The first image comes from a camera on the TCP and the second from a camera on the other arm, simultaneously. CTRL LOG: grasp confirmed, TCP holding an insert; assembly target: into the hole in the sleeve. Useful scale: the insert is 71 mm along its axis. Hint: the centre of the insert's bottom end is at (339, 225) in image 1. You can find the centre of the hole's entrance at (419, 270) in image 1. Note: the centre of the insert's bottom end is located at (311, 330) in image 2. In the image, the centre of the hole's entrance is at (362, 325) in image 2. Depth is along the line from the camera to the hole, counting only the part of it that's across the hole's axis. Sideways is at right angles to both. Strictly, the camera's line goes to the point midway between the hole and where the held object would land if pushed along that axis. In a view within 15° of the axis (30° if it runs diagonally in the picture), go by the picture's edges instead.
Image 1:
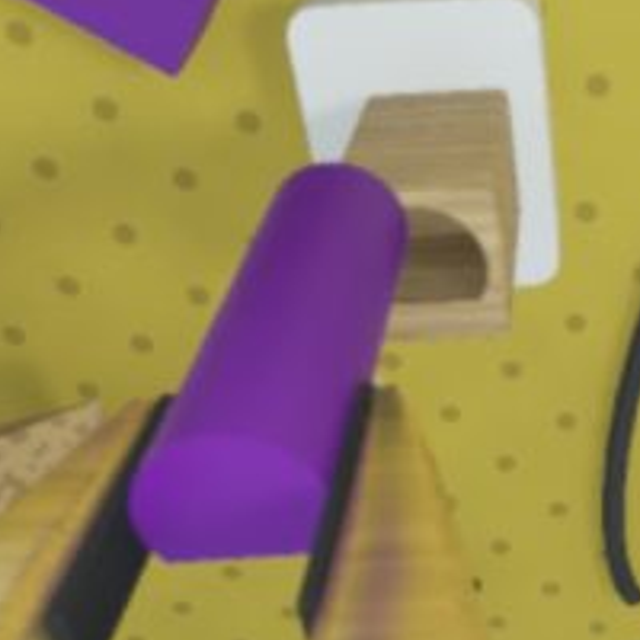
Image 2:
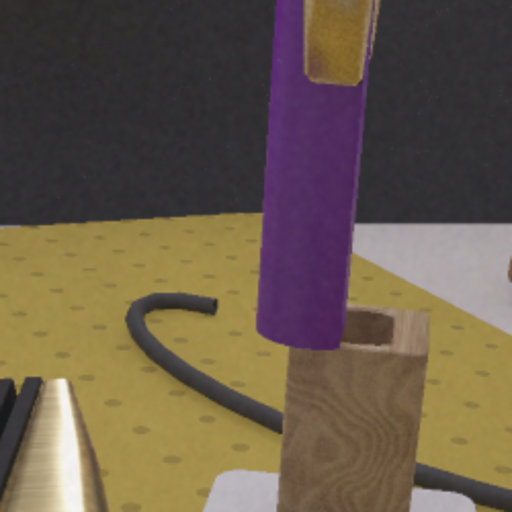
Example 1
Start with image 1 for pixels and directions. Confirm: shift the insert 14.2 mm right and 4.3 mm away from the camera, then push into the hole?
Yes. It's already straight, so go ahead.
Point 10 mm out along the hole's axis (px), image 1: (411, 301)
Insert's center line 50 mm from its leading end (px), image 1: (274, 406)
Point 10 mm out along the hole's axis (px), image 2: (366, 279)
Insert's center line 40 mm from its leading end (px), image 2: (327, 129)
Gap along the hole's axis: 1.6 mm
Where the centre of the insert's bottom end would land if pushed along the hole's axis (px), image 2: (310, 338)
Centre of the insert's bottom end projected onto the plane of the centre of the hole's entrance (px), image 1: (340, 221)

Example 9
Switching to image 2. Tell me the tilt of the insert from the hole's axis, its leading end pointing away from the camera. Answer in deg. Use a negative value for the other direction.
-1
